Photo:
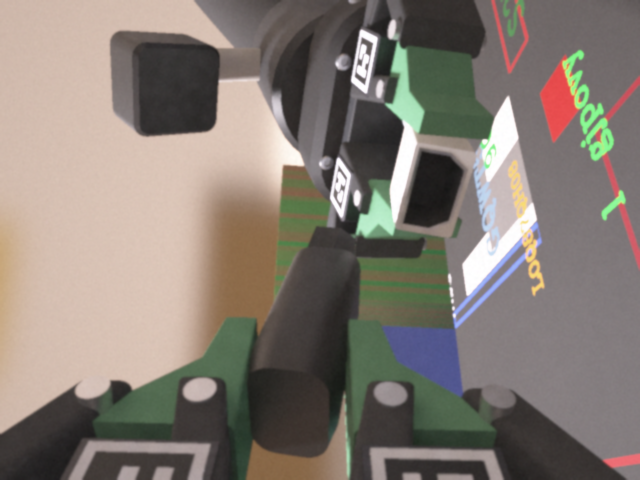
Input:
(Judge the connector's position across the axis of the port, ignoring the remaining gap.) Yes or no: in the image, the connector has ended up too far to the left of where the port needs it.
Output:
Yes
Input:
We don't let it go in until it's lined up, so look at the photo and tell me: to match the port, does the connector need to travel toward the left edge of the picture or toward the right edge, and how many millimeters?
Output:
Toward the right edge, 25 mm
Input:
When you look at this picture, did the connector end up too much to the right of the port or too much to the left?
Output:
left
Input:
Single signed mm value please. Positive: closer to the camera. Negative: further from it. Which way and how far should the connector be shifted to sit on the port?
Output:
15
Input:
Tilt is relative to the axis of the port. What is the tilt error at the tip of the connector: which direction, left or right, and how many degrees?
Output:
Right, 6°
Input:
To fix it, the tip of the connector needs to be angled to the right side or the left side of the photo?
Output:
It needs to be angled to the left side.
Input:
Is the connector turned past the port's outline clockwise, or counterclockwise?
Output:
counterclockwise
